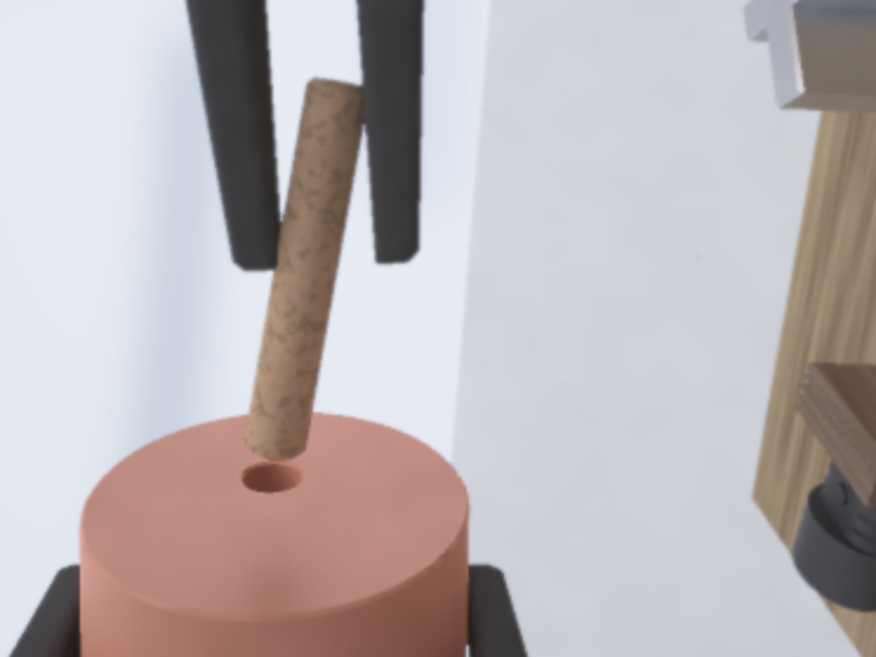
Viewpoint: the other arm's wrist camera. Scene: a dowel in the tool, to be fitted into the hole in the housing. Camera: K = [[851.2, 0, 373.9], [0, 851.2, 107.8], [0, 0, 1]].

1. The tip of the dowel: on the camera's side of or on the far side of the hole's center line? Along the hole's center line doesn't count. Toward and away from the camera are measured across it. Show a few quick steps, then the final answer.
Leading end at x=274, y=448, hole at x=272, y=476
Gap along the axis ≈ 8.7 mm
Pushed straight in, it lands at x=274, y=528
Its miss has a component of 52.7 px towards the camera
Scale that way ≈ 4.76 px/mm
Offset = 52.7 / 4.76 = 11.1 mm
Final answer: Camera's side
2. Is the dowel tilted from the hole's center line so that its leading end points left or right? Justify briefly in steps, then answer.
Leading end at x=274, y=448
30 mm back along its center line: x=323, y=167
If it were straight, that would be at x=274, y=163
The difference has a component of 49.3 px right
At about 9.85 px/mm, that's 49.3 / 9.85 = 5.0 mm
Its back end leans asin(5.0 / 30) = 10° that way, so its leading end points left
Final answer: Left
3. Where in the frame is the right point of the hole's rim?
x=301, y=474
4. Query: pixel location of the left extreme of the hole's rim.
x=242, y=477
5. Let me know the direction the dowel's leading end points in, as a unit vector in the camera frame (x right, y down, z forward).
[-0.18, 0.98, 0.07]
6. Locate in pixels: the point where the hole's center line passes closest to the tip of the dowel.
x=272, y=404
